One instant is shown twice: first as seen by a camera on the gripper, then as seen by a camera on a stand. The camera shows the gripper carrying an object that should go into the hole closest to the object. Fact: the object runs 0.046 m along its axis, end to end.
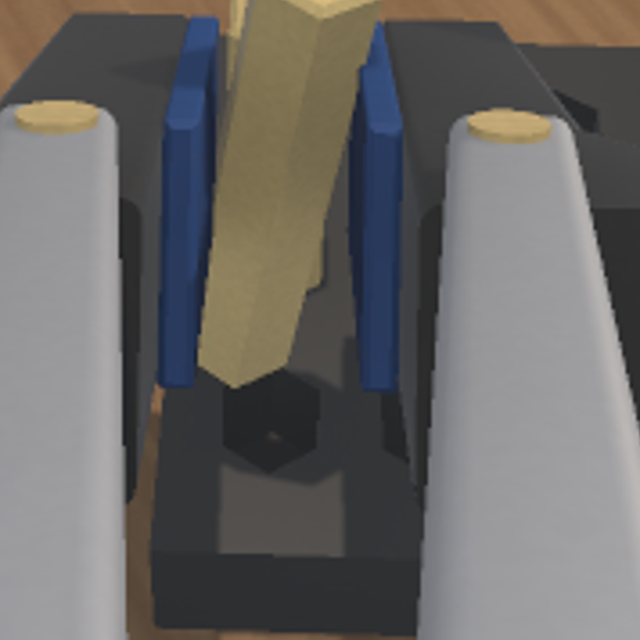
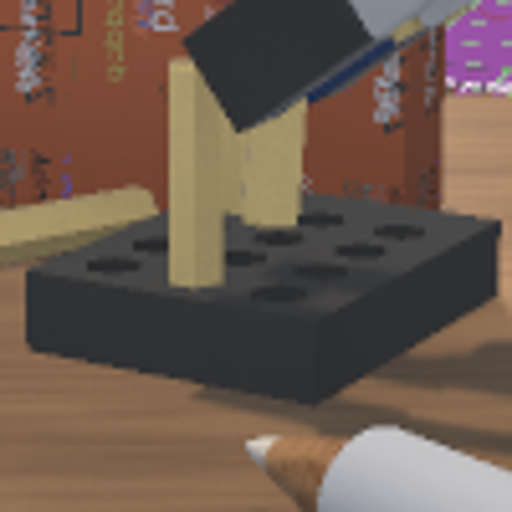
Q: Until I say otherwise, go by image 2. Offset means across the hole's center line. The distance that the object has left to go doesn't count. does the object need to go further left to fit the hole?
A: no
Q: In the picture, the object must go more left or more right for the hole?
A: More right
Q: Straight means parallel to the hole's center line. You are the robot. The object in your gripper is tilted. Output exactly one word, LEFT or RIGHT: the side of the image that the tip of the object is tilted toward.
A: LEFT
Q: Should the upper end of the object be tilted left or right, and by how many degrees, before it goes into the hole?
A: Left, 4 degrees
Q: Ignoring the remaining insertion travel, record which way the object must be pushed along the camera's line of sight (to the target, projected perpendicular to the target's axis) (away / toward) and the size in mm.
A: Away, 2 mm
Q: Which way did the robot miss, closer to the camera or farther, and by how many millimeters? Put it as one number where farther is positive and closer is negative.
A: -2 mm
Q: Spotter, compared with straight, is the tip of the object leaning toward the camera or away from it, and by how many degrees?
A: Toward the camera, 6°
